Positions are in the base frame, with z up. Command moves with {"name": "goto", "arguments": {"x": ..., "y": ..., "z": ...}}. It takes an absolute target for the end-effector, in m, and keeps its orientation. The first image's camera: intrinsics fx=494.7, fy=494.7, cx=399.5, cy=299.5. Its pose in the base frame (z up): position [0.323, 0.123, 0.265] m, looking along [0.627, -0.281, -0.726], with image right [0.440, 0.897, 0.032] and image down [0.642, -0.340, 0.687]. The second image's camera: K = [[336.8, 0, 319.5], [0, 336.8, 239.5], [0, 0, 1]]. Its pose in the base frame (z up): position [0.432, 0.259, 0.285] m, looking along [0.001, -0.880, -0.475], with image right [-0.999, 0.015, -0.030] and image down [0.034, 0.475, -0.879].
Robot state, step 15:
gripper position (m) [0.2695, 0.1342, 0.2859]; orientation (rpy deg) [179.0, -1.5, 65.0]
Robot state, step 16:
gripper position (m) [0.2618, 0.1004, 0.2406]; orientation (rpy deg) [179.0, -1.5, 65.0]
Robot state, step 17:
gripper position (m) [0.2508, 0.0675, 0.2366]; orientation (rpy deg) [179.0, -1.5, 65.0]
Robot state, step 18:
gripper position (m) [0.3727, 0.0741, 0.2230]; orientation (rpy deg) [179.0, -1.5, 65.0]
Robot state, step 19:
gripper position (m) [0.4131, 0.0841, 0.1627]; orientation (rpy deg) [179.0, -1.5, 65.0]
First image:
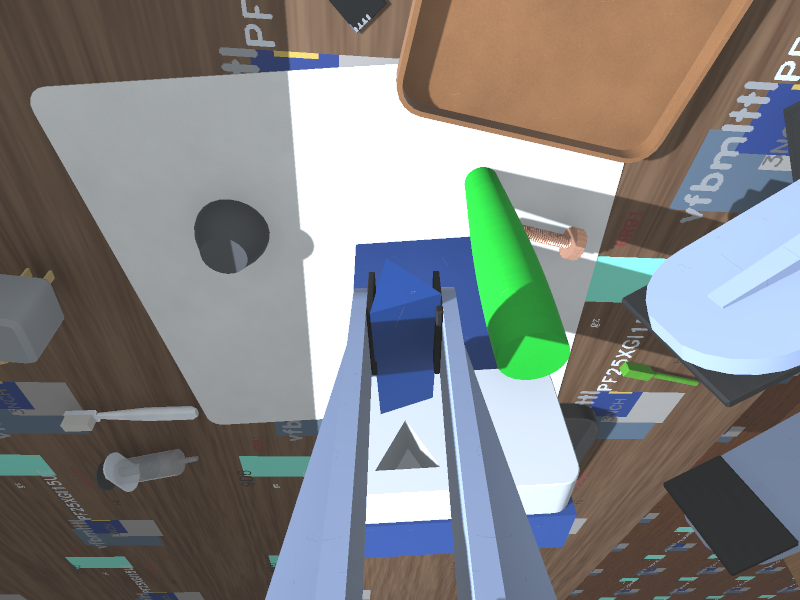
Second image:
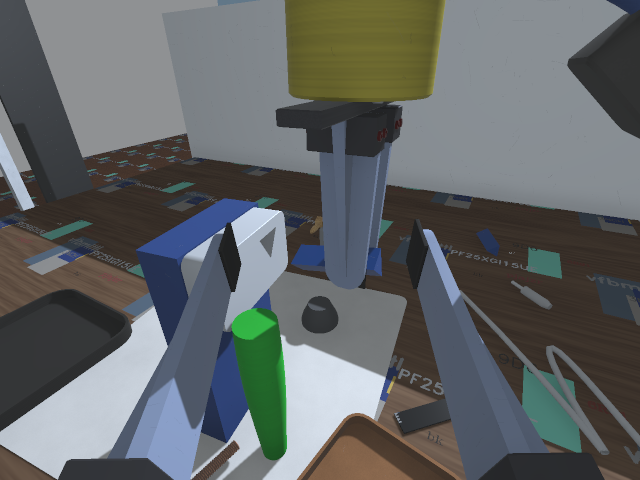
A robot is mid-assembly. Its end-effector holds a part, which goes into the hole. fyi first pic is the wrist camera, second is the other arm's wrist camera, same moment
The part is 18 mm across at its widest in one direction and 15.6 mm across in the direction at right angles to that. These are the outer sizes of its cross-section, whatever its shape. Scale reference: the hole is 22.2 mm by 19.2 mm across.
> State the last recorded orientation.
[179.0, -1.5, 65.0]

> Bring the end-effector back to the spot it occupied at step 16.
{"name": "goto", "arguments": {"x": 0.2618, "y": 0.1004, "z": 0.2406}}
